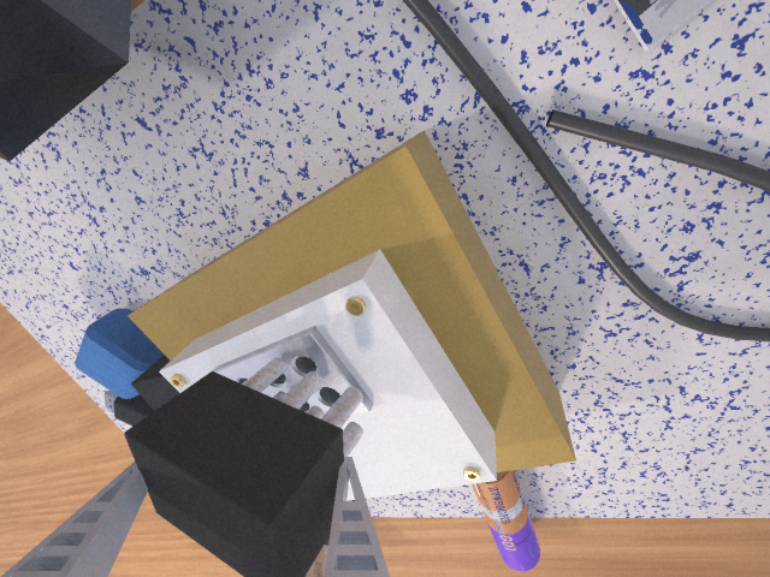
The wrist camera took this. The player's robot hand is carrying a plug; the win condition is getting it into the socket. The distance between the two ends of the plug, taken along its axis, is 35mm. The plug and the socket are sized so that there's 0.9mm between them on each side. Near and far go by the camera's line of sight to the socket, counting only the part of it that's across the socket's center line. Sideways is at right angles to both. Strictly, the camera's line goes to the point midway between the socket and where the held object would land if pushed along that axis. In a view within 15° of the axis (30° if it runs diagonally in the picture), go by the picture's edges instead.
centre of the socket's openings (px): (286, 392)
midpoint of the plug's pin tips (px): (316, 396)
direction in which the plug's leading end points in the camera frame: [0.44, -0.38, 0.81]
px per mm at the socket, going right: 3.4
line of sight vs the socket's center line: 54 degrees
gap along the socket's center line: 5.2 mm
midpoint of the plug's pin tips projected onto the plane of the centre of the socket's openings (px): (324, 382)
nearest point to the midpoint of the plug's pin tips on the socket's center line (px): (278, 405)
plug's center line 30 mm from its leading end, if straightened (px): (256, 511)

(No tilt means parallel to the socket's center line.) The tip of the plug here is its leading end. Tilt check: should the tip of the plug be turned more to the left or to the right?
left

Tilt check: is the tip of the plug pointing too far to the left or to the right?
right

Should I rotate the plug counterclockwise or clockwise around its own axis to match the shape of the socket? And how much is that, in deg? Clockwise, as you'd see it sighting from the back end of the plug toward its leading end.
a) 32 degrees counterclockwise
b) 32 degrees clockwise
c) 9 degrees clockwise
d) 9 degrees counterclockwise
a

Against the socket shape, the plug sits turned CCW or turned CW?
CW

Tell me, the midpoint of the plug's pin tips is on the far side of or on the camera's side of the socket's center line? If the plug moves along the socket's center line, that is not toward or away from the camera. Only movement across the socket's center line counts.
camera's side

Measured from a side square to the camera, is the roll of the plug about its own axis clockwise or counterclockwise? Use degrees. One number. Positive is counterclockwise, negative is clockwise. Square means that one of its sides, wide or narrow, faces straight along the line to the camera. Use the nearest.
34
